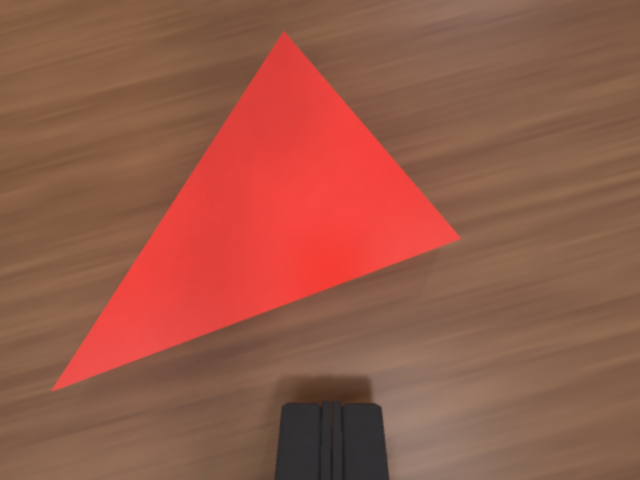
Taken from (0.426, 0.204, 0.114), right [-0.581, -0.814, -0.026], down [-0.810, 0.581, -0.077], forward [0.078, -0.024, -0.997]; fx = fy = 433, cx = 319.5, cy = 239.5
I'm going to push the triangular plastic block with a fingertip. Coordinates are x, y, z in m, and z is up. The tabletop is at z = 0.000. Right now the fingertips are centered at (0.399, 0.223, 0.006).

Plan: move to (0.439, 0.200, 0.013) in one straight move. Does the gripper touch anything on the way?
Yes
